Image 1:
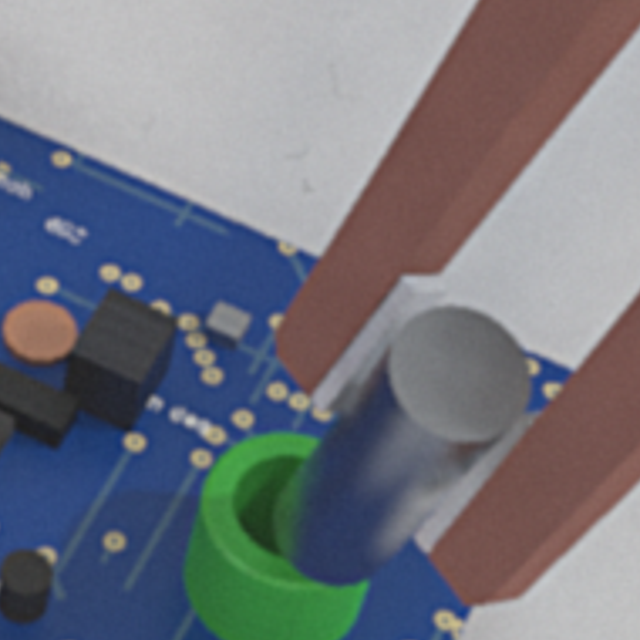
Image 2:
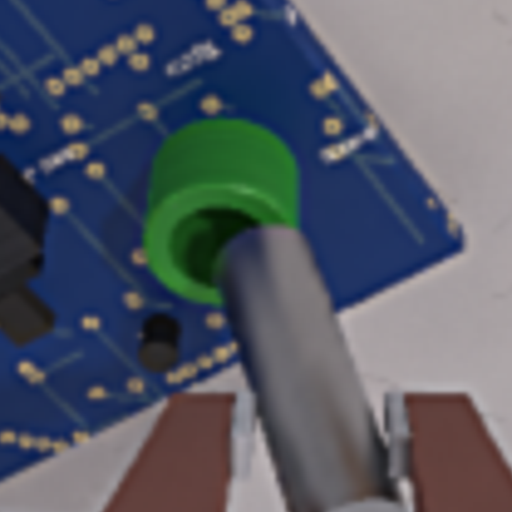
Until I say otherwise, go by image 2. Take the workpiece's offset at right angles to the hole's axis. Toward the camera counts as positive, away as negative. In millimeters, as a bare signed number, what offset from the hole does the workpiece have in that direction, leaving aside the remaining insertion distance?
1
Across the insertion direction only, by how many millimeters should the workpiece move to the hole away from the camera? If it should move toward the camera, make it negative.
+1 mm
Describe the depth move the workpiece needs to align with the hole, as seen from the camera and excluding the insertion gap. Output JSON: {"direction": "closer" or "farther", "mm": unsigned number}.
{"direction": "farther", "mm": 1}
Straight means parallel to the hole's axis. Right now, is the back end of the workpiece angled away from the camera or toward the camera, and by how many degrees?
Away from the camera, 3.4 degrees
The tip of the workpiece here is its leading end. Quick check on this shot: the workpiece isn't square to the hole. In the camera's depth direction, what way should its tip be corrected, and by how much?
Away from the camera, 3.4°
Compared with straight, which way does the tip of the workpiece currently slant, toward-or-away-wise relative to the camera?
Toward the camera
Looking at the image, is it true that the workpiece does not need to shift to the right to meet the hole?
Yes
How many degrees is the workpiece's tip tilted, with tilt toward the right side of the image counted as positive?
-14.9°
